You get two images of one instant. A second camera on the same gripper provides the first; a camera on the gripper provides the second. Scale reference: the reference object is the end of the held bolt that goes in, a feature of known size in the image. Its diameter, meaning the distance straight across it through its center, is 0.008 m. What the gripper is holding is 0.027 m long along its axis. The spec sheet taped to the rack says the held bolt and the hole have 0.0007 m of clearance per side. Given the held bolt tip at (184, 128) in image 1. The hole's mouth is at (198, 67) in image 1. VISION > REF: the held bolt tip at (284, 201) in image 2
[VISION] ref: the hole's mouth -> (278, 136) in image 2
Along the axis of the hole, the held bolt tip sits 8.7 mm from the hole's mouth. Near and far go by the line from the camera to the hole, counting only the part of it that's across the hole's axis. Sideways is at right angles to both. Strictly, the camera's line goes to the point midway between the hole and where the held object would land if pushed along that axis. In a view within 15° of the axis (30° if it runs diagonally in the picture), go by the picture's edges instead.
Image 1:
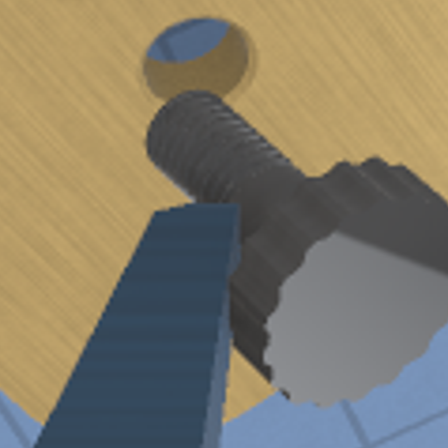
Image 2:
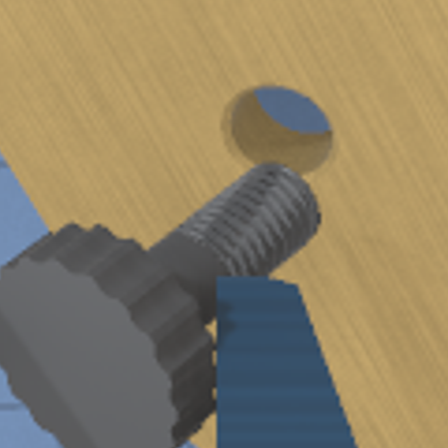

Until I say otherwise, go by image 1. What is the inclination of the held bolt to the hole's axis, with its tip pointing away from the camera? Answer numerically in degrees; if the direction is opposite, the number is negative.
-4.6
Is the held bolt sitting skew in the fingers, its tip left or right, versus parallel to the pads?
left
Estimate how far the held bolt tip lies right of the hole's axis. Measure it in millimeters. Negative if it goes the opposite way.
-2.9
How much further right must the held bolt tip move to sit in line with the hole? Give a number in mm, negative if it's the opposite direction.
+2.9
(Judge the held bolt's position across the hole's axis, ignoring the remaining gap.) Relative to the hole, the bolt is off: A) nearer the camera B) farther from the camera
A
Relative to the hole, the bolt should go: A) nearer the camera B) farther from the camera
B
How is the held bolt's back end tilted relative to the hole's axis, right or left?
right
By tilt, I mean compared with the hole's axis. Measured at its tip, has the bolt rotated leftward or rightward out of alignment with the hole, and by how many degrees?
Leftward, 19.0°
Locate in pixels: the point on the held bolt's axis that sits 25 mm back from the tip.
(356, 289)
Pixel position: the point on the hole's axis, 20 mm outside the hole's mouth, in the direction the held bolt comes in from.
(250, 207)
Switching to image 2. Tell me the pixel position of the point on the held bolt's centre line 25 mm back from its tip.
(93, 355)
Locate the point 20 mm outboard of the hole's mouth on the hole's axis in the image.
(209, 271)
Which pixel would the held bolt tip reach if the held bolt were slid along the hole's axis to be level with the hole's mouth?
(312, 145)
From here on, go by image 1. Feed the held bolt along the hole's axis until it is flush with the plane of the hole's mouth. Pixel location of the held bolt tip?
(163, 70)
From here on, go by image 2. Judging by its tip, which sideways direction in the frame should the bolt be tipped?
Left
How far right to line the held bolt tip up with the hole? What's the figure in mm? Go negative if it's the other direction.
-2.9
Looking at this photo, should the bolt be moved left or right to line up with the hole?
It should be moved left.
